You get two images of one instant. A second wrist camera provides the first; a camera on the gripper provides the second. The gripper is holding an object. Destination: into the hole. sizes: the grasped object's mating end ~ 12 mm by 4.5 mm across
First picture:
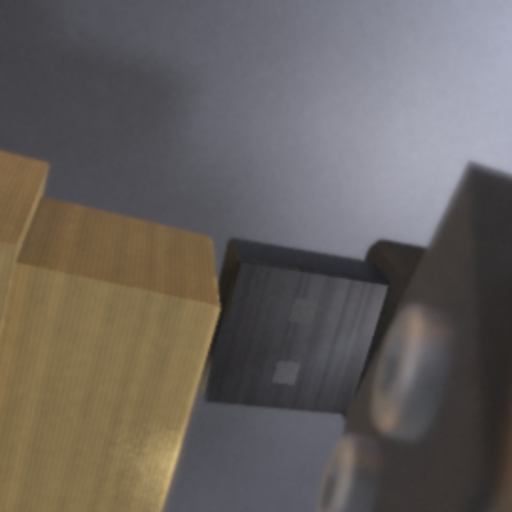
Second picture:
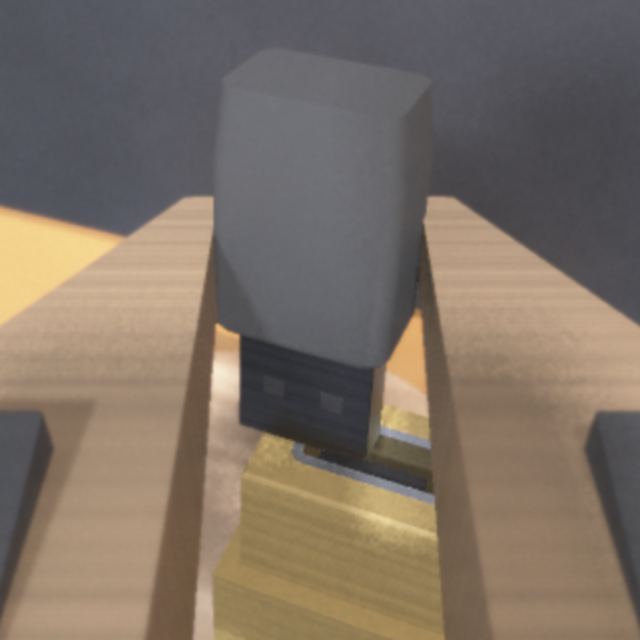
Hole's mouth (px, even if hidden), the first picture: (184, 387)
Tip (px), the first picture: (215, 319)
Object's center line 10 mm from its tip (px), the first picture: (339, 335)
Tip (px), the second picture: (309, 429)
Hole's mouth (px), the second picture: (375, 454)
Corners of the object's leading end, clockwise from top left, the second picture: (258, 396), (380, 432), (364, 465), (237, 426)
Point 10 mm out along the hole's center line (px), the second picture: (385, 373)
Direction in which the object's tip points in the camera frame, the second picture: [-0.05, 0.86, 0.50]
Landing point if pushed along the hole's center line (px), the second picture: (308, 435)
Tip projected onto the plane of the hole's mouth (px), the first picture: (204, 317)
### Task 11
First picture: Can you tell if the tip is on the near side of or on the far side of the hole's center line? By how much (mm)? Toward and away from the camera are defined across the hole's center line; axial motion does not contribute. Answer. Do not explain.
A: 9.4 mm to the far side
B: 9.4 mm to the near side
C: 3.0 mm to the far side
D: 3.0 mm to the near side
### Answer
D
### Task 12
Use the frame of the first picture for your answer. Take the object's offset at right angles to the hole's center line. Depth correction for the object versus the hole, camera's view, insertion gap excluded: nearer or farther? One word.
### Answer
farther
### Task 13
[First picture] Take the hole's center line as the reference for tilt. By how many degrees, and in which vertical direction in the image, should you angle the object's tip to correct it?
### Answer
4° up
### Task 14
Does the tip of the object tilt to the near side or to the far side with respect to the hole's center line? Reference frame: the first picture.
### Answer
Near side
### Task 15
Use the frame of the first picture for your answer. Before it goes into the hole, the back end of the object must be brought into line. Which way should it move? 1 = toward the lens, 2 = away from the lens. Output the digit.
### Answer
1
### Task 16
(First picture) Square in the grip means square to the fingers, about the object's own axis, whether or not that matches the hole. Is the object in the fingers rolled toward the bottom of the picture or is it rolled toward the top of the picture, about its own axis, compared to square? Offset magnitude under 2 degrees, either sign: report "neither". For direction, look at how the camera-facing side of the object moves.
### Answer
Up
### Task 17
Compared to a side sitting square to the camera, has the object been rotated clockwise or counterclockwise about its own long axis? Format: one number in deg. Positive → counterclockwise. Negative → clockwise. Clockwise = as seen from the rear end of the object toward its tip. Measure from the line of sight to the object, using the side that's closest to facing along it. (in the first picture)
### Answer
+24
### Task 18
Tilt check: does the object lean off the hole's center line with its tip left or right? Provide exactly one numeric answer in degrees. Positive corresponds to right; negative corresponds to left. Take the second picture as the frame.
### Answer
0
